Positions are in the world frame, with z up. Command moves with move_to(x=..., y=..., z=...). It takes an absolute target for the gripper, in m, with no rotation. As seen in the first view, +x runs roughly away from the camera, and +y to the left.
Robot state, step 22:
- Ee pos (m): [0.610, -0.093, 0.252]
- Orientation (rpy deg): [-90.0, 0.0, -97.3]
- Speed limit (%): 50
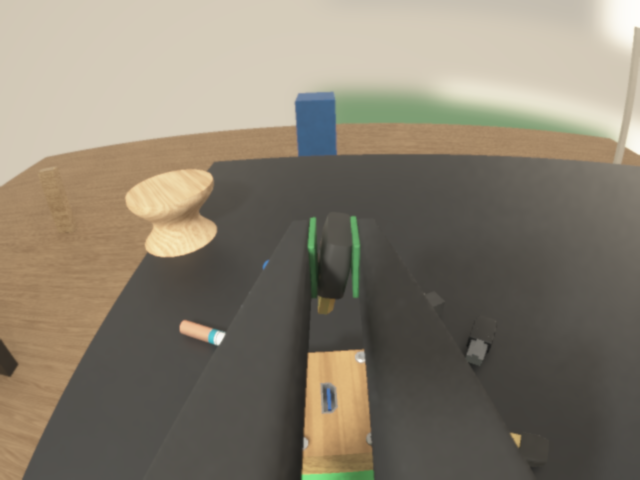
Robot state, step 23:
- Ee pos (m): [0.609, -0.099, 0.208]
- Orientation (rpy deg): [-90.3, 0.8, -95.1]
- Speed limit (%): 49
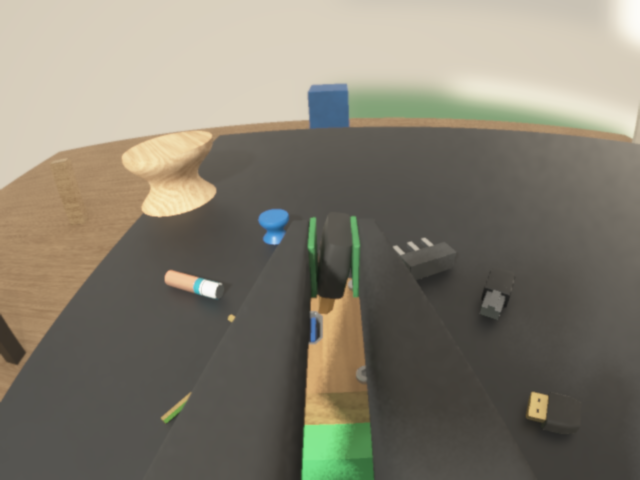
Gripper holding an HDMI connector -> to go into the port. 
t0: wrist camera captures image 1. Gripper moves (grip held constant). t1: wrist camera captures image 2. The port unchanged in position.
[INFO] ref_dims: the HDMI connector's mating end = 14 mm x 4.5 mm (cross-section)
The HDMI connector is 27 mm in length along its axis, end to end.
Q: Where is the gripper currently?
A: [0.609, -0.099, 0.208]

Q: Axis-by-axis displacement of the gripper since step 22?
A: [-0.001, -0.006, -0.044]
